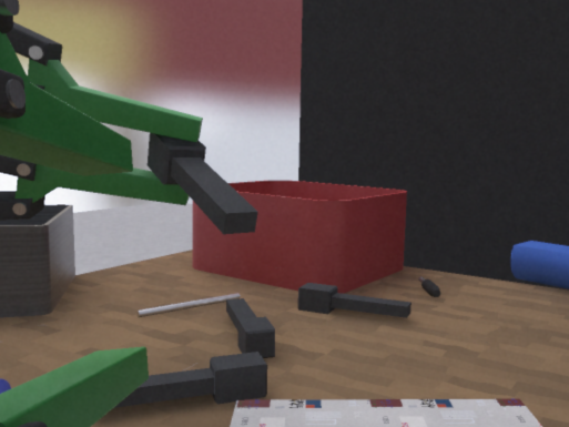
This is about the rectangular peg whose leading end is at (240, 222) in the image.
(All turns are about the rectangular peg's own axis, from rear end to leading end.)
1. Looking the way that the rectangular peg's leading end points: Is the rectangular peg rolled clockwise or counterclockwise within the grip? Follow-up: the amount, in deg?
clockwise, 6.1°
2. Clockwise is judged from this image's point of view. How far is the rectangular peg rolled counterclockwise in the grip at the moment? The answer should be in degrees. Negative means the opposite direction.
6.1
